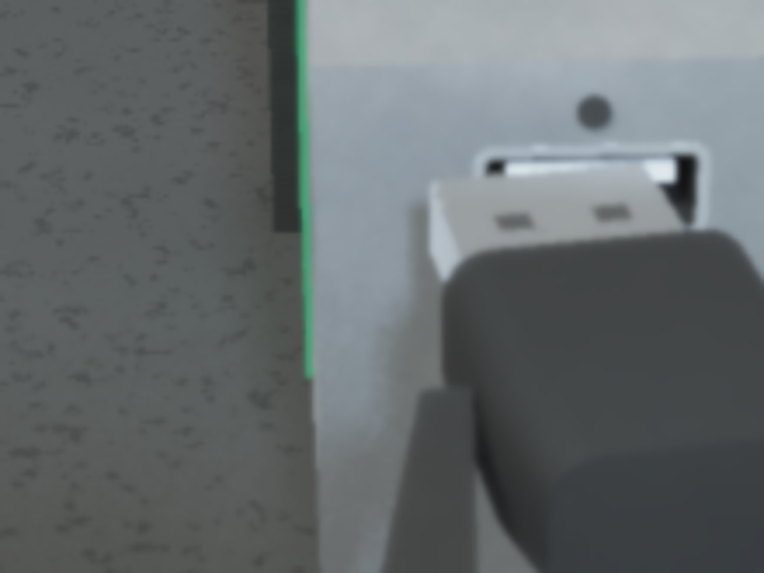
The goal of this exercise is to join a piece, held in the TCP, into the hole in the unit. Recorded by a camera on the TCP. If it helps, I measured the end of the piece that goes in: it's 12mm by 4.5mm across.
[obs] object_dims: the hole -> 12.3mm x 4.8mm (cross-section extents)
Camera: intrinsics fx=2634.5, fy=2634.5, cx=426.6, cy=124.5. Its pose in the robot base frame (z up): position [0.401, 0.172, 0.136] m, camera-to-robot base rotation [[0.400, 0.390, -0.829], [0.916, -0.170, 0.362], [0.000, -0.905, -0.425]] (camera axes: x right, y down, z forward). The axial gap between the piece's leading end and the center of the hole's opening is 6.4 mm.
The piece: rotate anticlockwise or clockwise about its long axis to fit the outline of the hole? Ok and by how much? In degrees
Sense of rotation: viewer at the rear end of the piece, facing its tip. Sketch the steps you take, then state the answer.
Across its tip, its midline runs from (429, 216) to (643, 196)
Matched to the hole, that would run from (429, 216) to (643, 196)
So it's rolled about 0°
Answer: 0 degrees
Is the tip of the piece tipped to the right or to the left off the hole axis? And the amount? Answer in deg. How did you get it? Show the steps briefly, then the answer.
Tip at (537, 206)
30 mm back along its center line: (693, 510)
If it were straight, that would be at (601, 512)
The difference has a component of 89.8 px to the right
At about 22.5 px/mm, that's 89.8 / 22.5 = 4.0 mm
Its rear end leans asin(4.0 / 30) = 8° that way, so its tip points to the left
Answer: 8 degrees left
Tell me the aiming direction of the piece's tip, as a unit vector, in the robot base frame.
[-0.98, 0.21, 0.01]
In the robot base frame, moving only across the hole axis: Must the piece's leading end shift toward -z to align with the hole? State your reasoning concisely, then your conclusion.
Move to the right ≈ 3.1 mm, along [0.34, 0.91, 0.22]
Move further from the camera ≈ 3.2 mm, along [0.08, 0.21, -0.97]
z: 3.1 × 0.22 + 3.2 × -0.97 = -2.4 mm
Answer: yes
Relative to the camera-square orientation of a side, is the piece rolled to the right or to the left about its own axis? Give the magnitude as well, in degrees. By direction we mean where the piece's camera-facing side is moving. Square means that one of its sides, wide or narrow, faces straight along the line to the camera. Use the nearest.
25 degrees right
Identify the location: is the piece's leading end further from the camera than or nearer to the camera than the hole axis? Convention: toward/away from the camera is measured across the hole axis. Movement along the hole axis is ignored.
nearer
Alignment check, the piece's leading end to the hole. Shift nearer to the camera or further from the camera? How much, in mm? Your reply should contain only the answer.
3.2 mm further
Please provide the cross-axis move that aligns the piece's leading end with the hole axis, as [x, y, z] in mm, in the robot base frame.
[1.3, 3.5, -2.5]
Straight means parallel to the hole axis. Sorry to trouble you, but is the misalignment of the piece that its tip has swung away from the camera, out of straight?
No
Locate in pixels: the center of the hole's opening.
(591, 192)
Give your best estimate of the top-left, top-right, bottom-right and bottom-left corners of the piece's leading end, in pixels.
(429, 179), (644, 160), (641, 232), (429, 252)
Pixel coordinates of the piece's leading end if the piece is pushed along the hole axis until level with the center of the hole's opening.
(526, 155)
